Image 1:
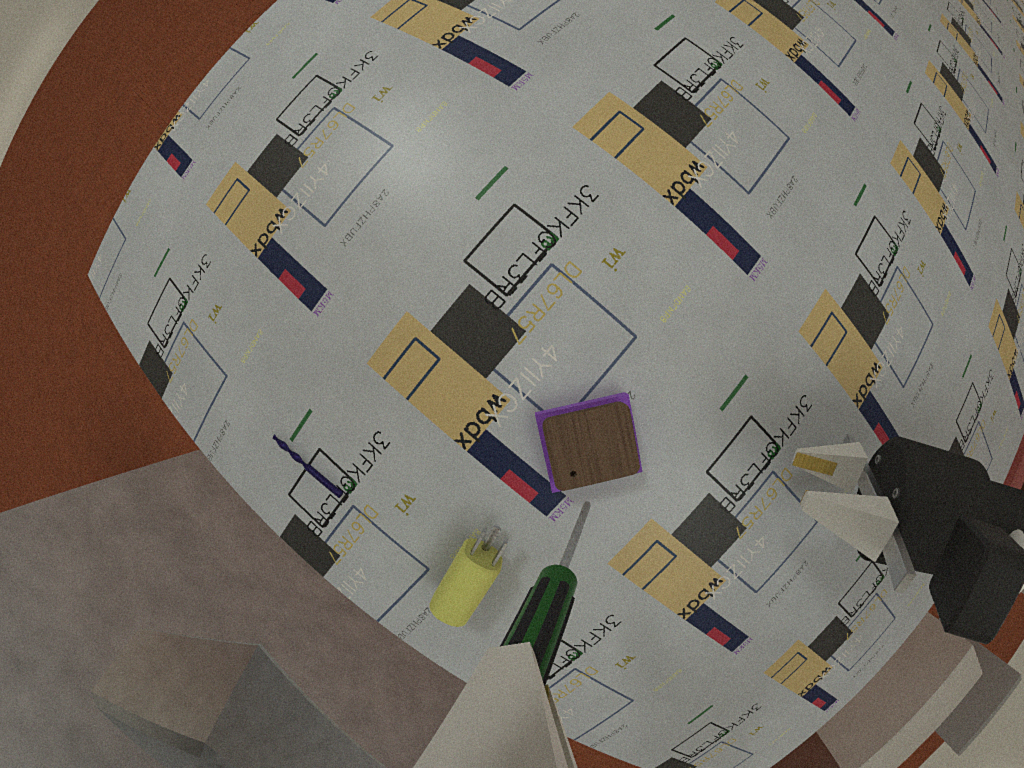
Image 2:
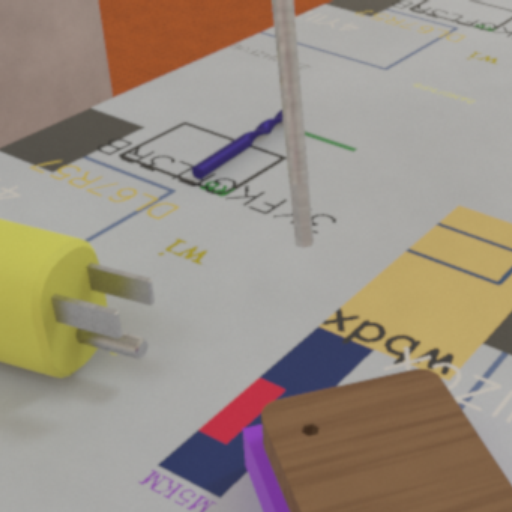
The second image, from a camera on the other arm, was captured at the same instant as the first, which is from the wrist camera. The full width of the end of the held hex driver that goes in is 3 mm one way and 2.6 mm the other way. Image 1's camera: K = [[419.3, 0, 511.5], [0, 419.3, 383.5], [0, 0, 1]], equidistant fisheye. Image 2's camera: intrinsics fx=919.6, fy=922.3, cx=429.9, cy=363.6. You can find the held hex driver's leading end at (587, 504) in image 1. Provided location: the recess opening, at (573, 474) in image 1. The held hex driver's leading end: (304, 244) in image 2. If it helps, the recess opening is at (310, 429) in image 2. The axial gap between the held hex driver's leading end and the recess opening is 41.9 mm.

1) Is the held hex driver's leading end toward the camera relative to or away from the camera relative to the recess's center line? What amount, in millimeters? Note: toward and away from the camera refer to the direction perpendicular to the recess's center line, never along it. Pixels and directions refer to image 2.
Toward, 2.1 mm
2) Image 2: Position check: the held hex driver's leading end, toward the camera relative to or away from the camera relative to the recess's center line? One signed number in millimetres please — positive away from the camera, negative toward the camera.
-2.1
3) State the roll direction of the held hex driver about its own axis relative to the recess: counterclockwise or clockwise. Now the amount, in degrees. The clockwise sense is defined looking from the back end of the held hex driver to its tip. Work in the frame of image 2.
Unclear from this view: somewhere between 2 degrees clockwise and 30 degrees counterclockwise. A closer look or another angle would help.
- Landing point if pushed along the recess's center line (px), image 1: (577, 475)
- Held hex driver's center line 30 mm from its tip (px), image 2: (286, 44)
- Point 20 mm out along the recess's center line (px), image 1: (577, 486)
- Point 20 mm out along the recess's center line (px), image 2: (309, 345)
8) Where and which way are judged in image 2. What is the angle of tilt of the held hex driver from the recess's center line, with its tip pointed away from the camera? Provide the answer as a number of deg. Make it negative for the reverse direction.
-14
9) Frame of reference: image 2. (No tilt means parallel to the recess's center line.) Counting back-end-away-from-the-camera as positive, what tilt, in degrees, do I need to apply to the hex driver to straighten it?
-14 degrees
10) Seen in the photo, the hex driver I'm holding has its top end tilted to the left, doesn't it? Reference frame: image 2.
Yes
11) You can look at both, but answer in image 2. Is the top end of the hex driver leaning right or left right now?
Left
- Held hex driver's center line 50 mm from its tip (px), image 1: (562, 568)
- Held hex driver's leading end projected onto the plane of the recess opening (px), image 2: (308, 437)
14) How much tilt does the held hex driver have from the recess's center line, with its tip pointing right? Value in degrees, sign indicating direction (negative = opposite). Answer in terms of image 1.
15
